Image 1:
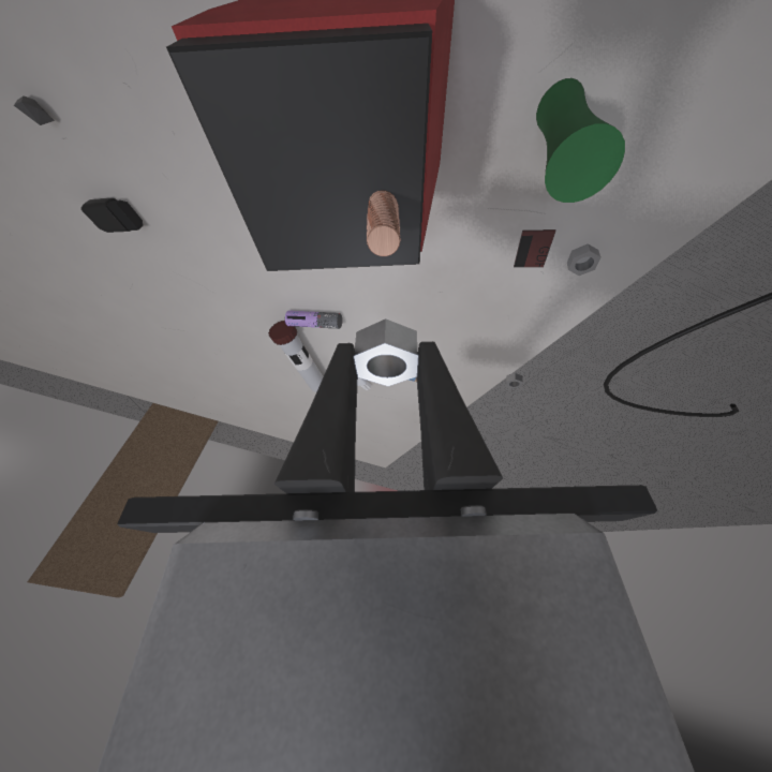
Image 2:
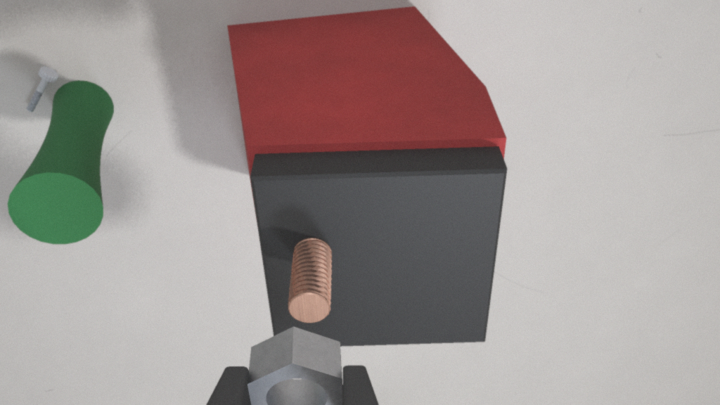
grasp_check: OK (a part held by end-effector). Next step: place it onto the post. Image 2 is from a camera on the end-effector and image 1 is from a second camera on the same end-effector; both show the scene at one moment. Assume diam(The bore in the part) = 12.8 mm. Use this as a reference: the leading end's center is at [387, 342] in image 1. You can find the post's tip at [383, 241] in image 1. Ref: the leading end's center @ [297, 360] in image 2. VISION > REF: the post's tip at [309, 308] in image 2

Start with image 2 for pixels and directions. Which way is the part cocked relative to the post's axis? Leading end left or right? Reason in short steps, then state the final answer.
Leading end at [297, 360]
10 mm back along its center line: [296, 397]
If it were straight, that would be at [295, 397]
The difference has a component of 1.7 px right
At about 4.79 px/mm, that's 1.7 / 4.79 = 0.4 mm
Its tail end leans asin(0.4 / 10) = 2° that way, so its leading end points left
Answer: left

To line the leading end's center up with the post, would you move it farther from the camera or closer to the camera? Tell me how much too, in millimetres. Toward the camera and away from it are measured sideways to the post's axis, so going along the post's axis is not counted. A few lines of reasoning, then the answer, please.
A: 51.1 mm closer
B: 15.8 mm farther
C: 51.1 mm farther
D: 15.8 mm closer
Image 2: leading end at [297, 360], post at [309, 308]
Image 1: leading end at [387, 342], post at [383, 241]
Let g be the gap along the axis, d the offset away from image 2's camera, and s the offset to the right in image 2
s ≈ -1.9 mm
In image 2 it looks 11.4 mm out along the axis: 0.71 g + 0.71 d + 0.01 s = 11.4
In image 1 it looks 30.2 mm out along the axis: 0.52 g - 0.85 d - 0.07 s = 30.2
Solving: g = 31.9 mm, d = -15.8 mm
Answer: B
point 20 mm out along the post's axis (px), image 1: [384, 278]
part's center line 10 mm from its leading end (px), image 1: [386, 366]
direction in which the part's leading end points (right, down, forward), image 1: [0.01, -0.84, 0.55]
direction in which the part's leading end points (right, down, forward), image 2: [-0.06, -0.58, 0.81]
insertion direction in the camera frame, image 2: [-0.02, -0.58, 0.81]
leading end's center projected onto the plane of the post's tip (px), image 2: [304, 265]
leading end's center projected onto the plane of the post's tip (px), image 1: [385, 280]

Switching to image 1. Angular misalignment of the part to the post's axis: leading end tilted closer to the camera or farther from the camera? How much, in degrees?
0°
